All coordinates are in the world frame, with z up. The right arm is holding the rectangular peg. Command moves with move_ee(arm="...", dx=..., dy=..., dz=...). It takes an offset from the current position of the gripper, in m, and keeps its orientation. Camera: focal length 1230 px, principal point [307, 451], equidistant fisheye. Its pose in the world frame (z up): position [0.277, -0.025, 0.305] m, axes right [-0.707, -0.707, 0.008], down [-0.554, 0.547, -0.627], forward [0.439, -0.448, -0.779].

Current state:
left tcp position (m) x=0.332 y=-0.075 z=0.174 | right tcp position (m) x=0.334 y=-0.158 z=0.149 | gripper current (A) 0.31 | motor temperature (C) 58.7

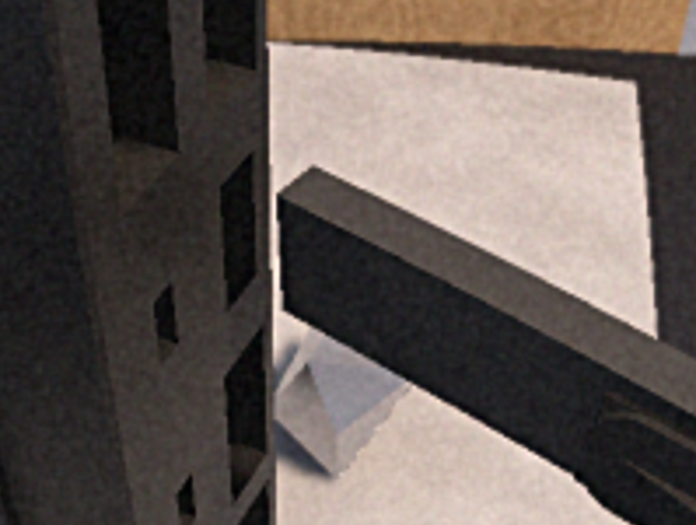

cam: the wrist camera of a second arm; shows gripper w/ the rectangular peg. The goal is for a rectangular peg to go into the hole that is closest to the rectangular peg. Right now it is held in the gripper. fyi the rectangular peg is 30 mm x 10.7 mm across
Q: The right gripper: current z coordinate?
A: 0.149 m
